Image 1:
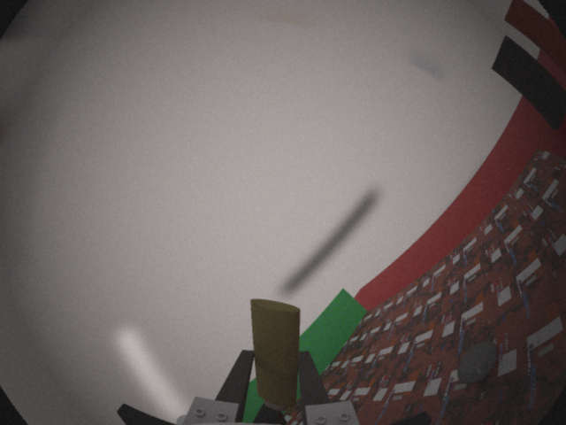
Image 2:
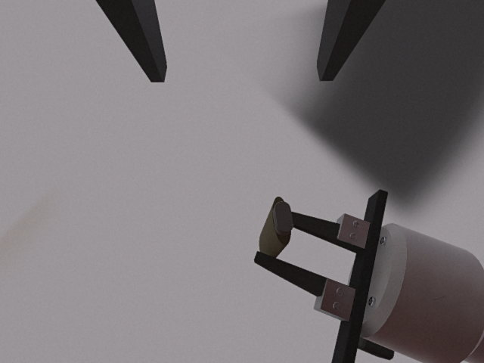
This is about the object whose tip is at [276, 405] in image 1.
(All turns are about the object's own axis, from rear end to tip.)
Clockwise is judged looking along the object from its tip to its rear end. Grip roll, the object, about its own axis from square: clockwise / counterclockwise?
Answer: Counterclockwise
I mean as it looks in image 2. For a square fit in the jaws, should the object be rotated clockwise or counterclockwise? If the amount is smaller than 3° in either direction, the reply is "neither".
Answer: Clockwise
